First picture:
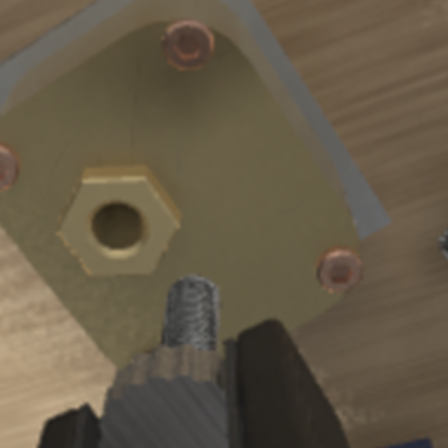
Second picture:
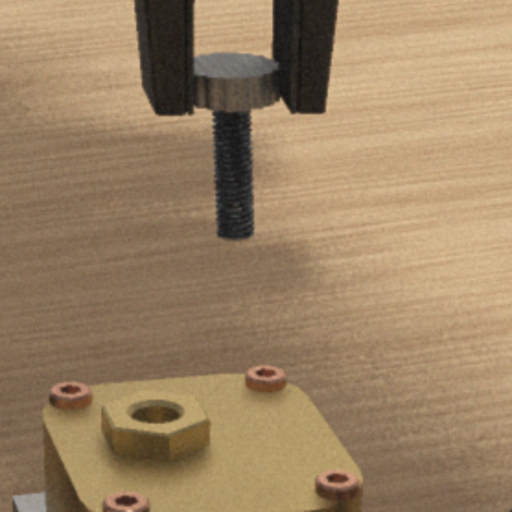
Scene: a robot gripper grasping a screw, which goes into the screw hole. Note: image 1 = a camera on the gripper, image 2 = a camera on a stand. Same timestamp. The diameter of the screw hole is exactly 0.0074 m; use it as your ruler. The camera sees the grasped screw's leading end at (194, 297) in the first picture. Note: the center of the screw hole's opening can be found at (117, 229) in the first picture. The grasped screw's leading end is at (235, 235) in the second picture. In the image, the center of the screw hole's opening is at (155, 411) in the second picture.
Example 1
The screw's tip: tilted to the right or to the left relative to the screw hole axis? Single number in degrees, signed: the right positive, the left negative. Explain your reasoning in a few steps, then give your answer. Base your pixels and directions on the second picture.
Tip at (235, 235)
20 mm back along its center line: (231, 106)
If it were straight, that would be at (237, 107)
The difference has a component of 5.7 px to the left
At about 6.86 px/mm, that's 5.7 / 6.86 = 0.8 mm
Its back end leans asin(0.8 / 20) = 2° that way, so its tip points to the right
Answer: 2
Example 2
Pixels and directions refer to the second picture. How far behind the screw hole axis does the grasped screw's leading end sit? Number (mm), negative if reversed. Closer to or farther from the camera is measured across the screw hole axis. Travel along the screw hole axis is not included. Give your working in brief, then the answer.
The second picture: tip at (235, 235), screw hole at (155, 411)
The first picture: tip at (194, 297), screw hole at (117, 229)
Let g be the gap along the axis, d the offset away from the second picture's camera, and s the offset to the right in the second picture
s ≈ 12.0 mm
In the second picture it looks 26.9 mm out along the axis: 0.91 g + 0.42 d - 0.01 s = 26.9
In the first picture it looks 6.1 mm out along the axis: 0.44 g - 0.78 d - 0.44 s = 6.1
Solving: g = 28.9 mm, d = 1.7 mm
Answer: 1.7
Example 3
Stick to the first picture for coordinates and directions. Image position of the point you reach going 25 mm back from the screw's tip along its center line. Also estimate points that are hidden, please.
(179, 432)
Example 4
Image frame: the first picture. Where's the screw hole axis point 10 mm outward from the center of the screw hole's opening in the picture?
(111, 262)
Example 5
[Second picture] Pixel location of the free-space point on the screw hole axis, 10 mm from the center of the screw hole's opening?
(155, 352)
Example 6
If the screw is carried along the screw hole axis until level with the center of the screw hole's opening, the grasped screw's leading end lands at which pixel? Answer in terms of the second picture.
(233, 407)
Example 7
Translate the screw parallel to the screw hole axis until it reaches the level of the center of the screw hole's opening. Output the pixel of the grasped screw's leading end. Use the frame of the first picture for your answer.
(195, 192)
